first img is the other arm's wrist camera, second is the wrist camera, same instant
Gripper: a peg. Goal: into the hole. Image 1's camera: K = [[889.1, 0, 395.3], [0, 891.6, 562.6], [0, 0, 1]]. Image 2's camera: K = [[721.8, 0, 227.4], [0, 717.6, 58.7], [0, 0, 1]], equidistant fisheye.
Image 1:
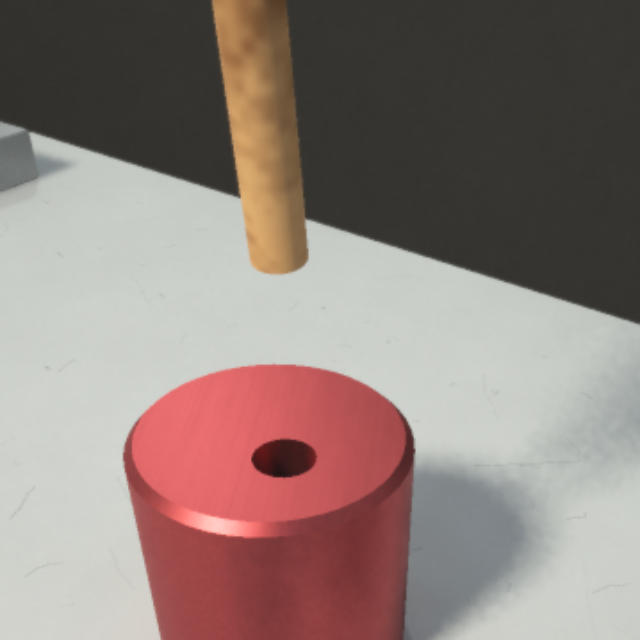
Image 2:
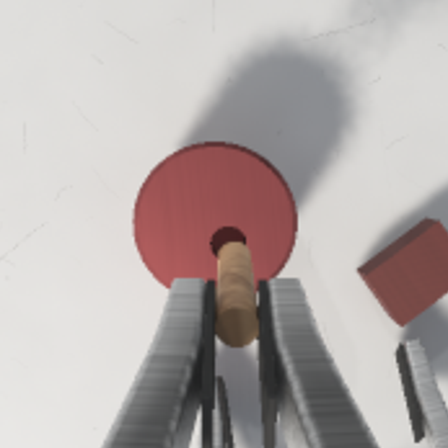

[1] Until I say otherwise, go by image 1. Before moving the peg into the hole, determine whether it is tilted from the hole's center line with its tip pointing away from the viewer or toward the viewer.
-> Away

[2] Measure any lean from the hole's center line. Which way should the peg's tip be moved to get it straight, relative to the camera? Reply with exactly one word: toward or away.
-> toward

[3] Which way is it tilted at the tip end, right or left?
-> right

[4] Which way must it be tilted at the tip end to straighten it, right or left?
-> left

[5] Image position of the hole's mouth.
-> (284, 457)

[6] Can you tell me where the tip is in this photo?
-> (279, 257)

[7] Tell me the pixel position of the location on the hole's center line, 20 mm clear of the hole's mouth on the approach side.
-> (277, 353)

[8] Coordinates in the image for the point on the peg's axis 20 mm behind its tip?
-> (262, 116)

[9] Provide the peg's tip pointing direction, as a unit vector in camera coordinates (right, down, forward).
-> [0.00, 0.63, 0.78]

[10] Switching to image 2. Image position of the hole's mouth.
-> (228, 243)

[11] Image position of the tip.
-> (234, 257)

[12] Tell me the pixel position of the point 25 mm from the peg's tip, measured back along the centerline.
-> (235, 285)

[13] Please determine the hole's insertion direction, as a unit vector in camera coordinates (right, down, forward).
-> [-0.01, 0.15, 0.99]

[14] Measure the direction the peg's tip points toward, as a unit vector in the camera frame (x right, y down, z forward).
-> [0.00, 0.01, 1.00]

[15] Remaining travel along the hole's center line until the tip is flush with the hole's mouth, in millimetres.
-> 35.5 mm

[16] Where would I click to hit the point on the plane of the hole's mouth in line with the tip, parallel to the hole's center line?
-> (231, 243)

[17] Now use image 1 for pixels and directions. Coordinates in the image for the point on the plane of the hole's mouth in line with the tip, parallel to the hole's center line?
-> (290, 458)
